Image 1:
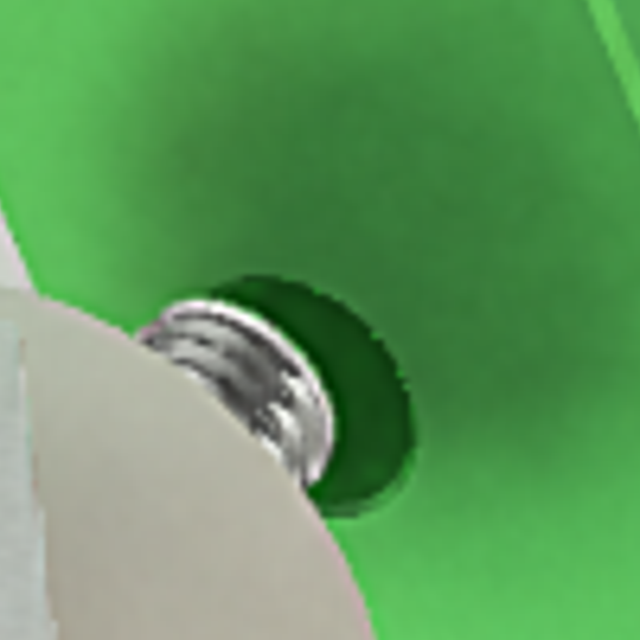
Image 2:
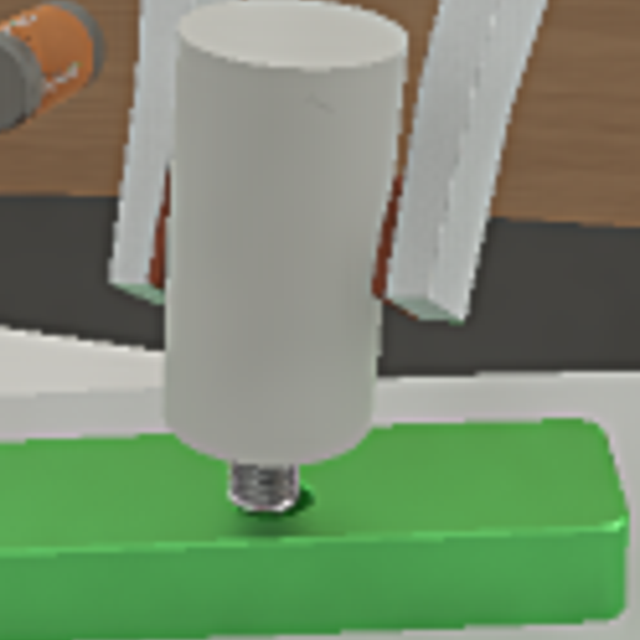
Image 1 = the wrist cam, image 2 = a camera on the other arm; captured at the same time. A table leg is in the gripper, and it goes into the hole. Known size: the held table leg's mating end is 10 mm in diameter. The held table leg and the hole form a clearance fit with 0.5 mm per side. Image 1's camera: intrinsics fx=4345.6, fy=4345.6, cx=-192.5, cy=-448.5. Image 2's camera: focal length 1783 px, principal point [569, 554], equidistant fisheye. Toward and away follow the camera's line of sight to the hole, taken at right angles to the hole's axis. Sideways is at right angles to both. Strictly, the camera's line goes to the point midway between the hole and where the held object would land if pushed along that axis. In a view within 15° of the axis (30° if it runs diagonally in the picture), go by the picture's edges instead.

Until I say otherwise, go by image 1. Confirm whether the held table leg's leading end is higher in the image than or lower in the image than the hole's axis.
higher
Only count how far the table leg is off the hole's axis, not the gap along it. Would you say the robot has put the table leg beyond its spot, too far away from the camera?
Yes
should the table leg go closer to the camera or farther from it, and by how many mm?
closer to the camera, 0.7 mm
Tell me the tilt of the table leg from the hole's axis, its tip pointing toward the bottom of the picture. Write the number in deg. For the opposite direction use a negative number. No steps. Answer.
-4
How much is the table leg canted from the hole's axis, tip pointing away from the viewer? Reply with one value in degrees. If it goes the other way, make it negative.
-7
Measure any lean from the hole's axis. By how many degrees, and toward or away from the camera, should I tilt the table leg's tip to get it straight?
7 degrees, away from the camera.
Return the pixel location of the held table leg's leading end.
[242, 387]
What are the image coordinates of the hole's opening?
[297, 397]
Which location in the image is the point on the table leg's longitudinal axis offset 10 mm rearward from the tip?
[123, 522]
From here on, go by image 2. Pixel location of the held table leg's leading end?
[263, 495]
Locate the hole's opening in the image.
[274, 497]
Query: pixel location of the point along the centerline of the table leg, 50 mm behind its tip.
[283, 163]
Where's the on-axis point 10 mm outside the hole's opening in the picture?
[269, 434]
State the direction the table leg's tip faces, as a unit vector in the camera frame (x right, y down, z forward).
[-0.14, 0.82, 0.55]
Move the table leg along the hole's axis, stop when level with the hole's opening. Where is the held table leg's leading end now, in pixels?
[263, 503]
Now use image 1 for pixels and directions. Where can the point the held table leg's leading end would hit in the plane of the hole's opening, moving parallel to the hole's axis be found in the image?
[257, 373]
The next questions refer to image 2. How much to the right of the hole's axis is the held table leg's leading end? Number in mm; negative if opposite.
-1.5
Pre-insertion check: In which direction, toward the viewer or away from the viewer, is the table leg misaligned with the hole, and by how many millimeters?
Toward the viewer, 1.4 mm
